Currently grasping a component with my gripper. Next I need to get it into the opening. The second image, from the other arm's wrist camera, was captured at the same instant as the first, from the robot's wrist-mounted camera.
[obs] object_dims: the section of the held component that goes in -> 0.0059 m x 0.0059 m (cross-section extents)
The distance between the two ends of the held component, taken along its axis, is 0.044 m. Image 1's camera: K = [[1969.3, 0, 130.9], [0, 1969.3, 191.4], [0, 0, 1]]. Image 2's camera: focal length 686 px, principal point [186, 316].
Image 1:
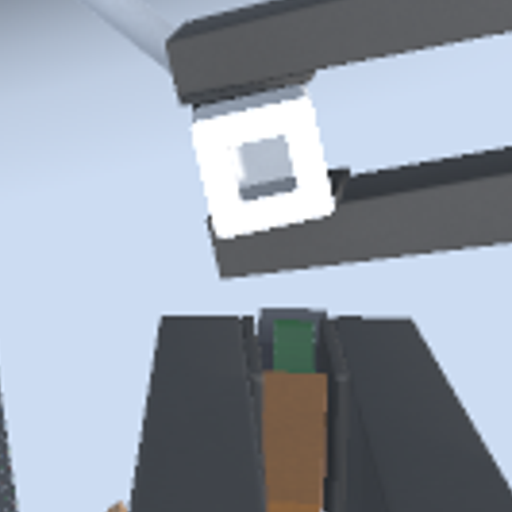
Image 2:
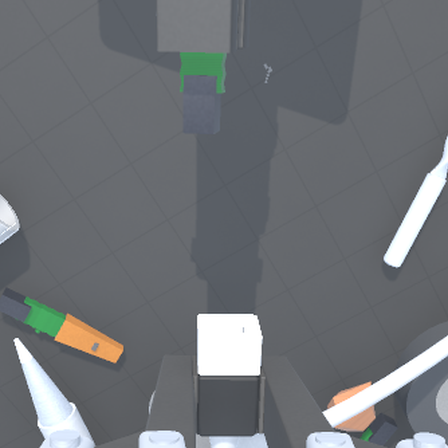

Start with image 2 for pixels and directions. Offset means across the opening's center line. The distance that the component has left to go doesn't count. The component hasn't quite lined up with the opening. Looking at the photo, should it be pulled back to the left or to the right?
It should be pulled back to the right.

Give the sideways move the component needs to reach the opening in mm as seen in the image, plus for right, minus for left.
+6.7 mm

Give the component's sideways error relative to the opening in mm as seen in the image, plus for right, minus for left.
-6.7 mm
